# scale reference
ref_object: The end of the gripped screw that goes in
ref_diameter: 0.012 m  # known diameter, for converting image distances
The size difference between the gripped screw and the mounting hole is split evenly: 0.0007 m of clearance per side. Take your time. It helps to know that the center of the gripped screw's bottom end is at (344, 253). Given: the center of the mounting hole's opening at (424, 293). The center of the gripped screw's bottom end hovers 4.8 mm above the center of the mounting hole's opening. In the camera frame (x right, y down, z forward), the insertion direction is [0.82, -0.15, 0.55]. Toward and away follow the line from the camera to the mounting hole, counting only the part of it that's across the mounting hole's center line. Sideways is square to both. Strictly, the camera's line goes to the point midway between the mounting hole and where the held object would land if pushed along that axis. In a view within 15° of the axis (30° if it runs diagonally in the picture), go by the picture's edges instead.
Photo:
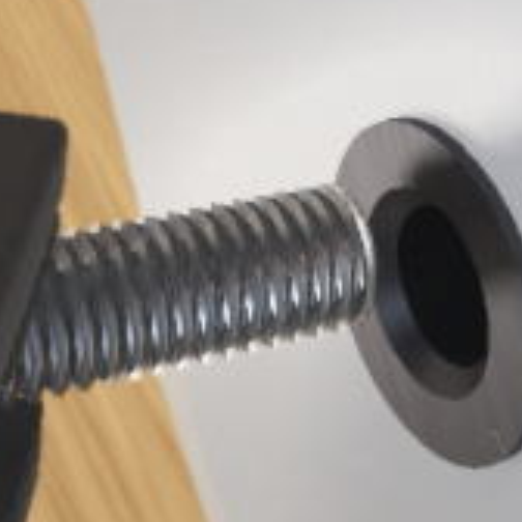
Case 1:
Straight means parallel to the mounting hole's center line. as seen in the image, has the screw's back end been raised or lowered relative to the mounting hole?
it's been raised.
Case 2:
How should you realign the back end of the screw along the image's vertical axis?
Tilt it down
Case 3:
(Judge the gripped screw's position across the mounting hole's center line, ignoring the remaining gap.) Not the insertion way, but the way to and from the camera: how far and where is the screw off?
1.9 mm too far from the camera
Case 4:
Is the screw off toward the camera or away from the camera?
away from the camera
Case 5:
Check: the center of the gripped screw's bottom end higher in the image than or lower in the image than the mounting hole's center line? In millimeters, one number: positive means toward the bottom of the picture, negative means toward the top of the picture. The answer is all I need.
-5.0
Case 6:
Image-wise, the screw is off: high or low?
High
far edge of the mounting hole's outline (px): (385, 304)
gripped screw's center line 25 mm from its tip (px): (47, 314)
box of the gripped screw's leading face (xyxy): [312, 182, 380, 325]
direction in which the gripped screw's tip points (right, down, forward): [0.86, -0.07, 0.50]
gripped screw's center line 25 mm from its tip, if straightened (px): (57, 348)
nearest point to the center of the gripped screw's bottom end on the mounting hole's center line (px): (375, 310)
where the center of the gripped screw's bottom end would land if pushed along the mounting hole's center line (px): (393, 237)
